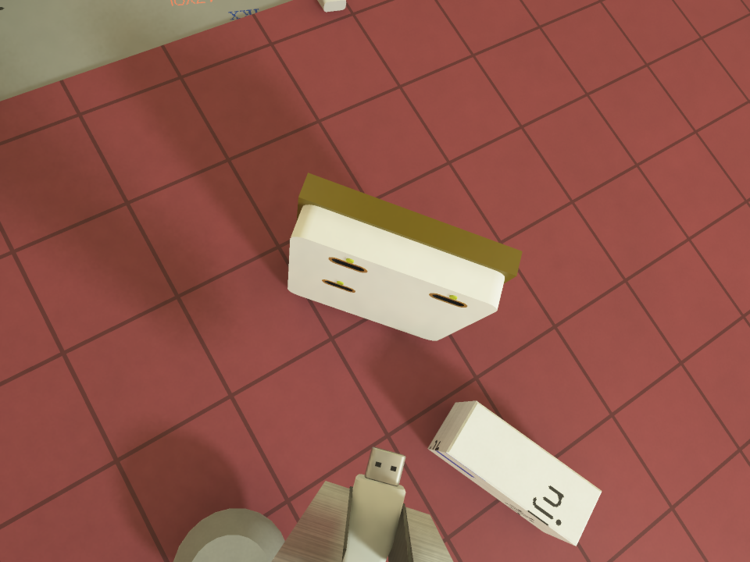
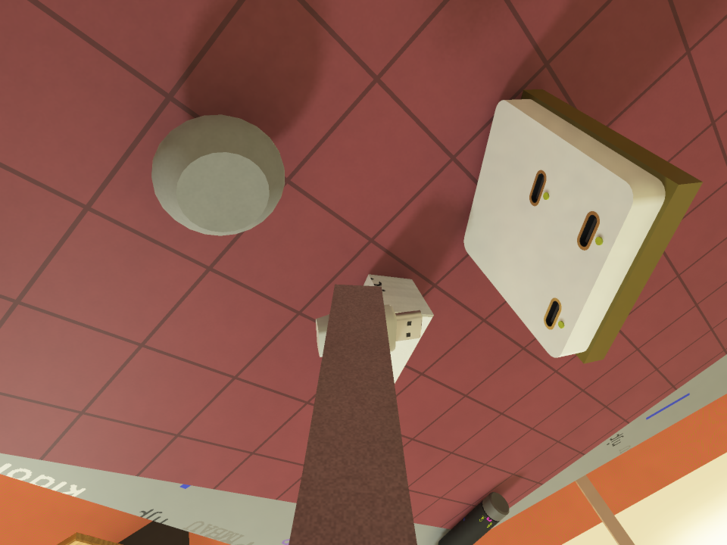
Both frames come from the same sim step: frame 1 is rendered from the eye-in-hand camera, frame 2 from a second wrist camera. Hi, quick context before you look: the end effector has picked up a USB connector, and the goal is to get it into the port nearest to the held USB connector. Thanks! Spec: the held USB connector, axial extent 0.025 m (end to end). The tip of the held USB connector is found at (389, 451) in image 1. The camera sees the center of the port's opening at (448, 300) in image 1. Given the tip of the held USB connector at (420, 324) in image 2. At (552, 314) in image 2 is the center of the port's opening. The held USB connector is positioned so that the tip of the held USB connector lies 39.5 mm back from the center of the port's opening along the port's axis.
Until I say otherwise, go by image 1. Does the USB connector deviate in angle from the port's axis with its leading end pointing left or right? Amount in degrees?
Left, 1°
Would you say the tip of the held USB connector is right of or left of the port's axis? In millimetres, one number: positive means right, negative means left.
-4
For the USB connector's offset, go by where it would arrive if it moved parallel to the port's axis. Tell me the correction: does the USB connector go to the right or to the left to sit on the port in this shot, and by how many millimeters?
To the right, 4 millimeters
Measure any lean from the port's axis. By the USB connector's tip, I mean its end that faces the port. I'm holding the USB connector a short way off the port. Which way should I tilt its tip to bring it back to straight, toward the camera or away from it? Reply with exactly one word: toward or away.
away
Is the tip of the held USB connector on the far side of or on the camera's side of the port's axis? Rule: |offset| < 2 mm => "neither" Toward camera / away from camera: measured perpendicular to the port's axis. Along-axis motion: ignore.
neither
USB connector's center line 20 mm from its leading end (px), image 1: (366, 540)
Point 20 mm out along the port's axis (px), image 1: (427, 375)
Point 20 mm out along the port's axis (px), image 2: (488, 326)
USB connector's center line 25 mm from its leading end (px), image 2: (319, 337)
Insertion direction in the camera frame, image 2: [0.95, -0.14, 0.29]
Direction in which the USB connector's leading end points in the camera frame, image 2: [0.98, -0.11, 0.18]
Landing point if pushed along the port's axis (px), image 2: (554, 300)
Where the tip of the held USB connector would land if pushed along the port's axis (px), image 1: (432, 296)
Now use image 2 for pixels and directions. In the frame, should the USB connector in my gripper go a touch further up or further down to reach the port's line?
down
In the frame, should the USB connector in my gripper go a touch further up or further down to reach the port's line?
down
